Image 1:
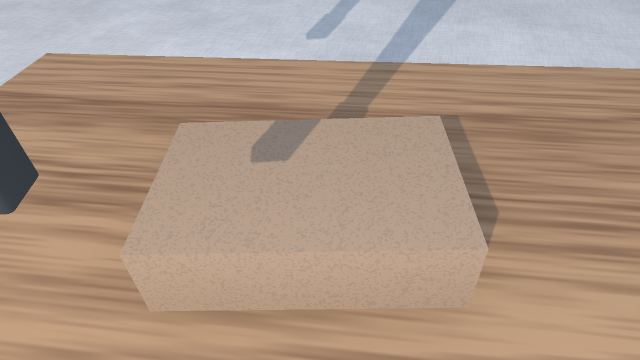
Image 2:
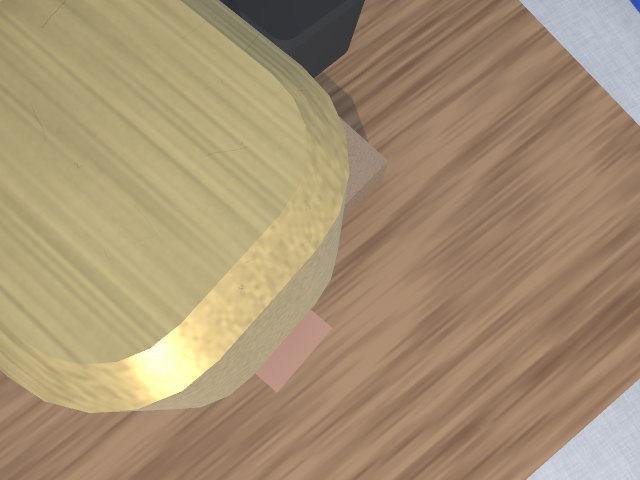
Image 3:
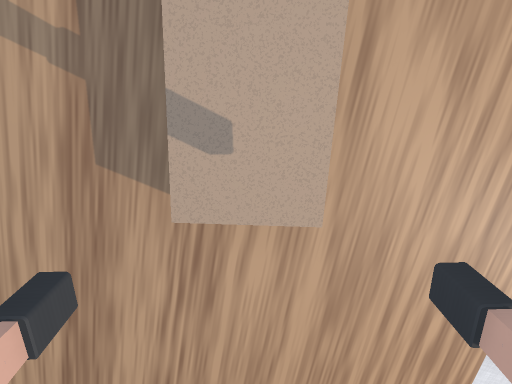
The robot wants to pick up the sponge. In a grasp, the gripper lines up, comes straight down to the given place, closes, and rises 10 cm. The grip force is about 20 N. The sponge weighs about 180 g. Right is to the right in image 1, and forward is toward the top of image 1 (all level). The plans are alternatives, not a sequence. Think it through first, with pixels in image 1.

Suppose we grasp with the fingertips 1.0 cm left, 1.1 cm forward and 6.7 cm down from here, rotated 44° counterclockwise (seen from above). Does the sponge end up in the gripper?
Open fingertips: [92, 143] and [243, 271]
Their height above the table: 1.3 cm
Way in: a finger hits the sponge at [220, 251].
Answer: No.

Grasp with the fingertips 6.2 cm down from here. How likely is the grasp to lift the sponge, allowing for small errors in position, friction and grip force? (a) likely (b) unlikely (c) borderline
Open fingertips: [194, 123] and [124, 348]
Their height above the table: 1.8 cm
Way in: clear.
The fingers overlap it by 1.2 cm from their tips.
Width at the pads: 6.9 cm
Once gripped, the pads press on it head-on.
Weight: about 180 g
Center of mass: [308, 204], 5.2 cm horizontally from the middle of where it's gripped
The pads can hold that.
Answer: a

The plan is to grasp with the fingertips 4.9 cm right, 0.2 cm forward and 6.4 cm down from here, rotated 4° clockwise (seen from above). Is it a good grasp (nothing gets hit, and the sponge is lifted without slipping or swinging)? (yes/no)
Open fingertips: [290, 344] and [307, 121]
Their height above the table: 1.6 cm
Way in: clear.
The fingers overlap it by 1.4 cm from their tips.
Width at the pads: 6.9 cm
Once gripped, the pads press on it head-on.
Weight: about 180 g
Center of mass: [308, 204], 0.3 cm horizontally from the middle of where it's gripped
The pads can hold that.
Answer: yes
